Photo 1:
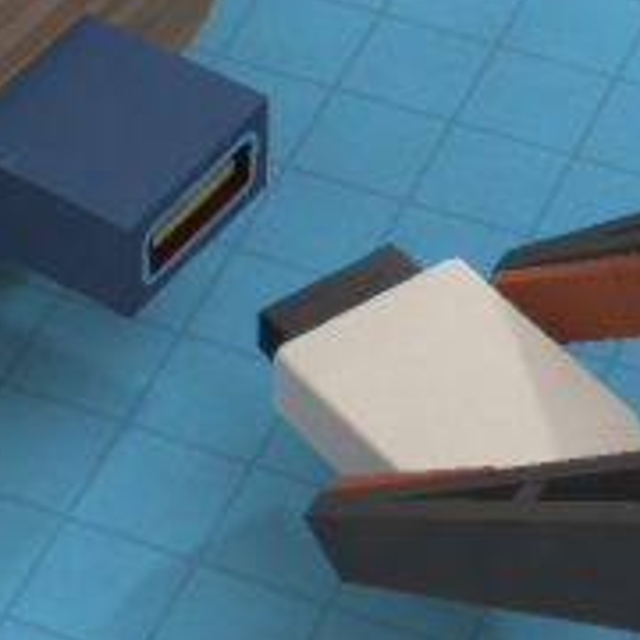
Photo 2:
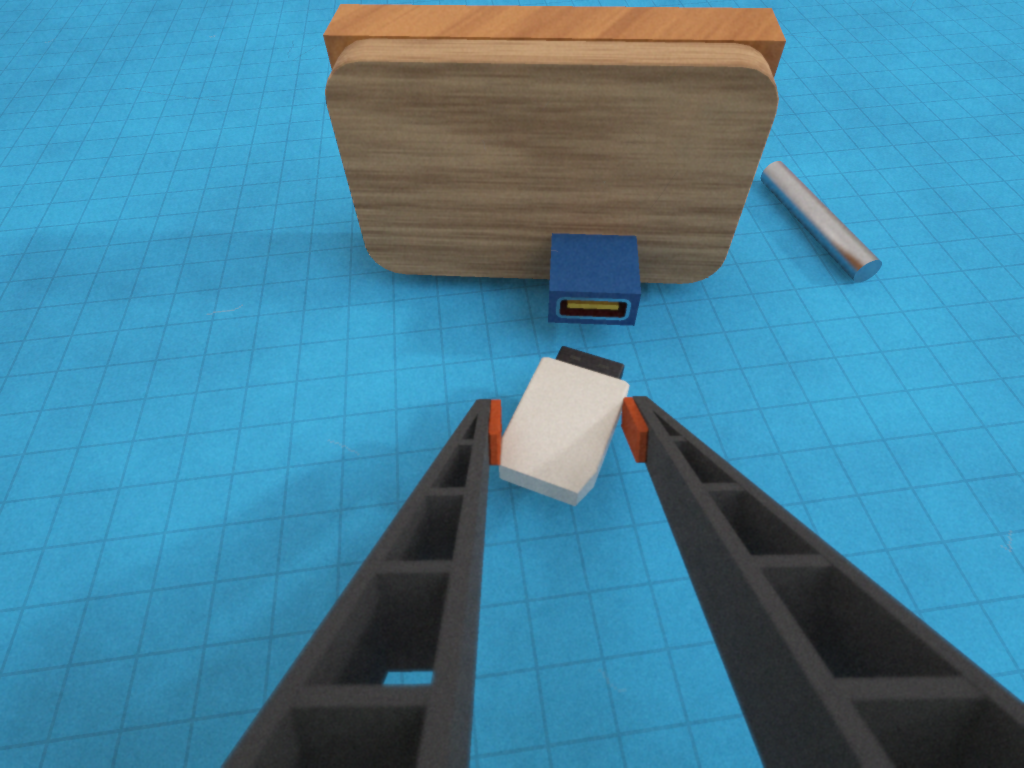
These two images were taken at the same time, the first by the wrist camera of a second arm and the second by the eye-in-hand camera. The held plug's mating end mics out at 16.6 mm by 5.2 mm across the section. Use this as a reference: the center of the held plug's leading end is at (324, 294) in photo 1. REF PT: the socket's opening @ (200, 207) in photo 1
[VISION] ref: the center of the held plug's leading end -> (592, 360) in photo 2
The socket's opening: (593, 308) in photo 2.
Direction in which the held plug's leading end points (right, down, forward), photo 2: [0.39, -0.74, 0.55]
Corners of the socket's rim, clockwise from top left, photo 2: (560, 299), (627, 301), (624, 317), (559, 315)
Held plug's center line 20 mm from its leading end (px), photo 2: (565, 422)
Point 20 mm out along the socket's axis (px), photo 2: (593, 368)
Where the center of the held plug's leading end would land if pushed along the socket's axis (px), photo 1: (199, 233)
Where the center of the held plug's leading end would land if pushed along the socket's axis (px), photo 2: (591, 317)

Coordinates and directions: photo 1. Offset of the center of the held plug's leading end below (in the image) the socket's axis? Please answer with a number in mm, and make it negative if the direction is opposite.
+2.3

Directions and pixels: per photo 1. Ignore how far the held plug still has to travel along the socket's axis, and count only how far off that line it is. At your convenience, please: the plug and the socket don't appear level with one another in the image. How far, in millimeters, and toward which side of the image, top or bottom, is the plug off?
Toward the bottom, 2.3 mm
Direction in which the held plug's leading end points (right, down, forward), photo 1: [-0.55, -0.60, 0.58]
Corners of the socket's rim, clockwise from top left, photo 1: (147, 235), (251, 135), (250, 180), (148, 280)
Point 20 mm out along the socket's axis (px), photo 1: (372, 290)

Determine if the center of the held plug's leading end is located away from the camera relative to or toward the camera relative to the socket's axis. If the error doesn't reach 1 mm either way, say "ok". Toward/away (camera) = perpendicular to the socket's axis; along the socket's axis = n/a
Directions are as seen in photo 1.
Away

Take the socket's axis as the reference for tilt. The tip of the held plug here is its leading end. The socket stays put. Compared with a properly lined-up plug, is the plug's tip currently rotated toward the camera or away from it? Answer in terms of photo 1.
The tip is rotated 12.9° away from the camera.

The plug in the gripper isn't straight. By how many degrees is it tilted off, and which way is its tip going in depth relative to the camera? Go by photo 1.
12.9°, tip away from the camera
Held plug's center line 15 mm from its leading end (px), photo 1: (422, 384)

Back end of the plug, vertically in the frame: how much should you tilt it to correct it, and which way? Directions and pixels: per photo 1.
13.8°, up

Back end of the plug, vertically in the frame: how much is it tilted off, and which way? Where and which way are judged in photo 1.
13.8°, down
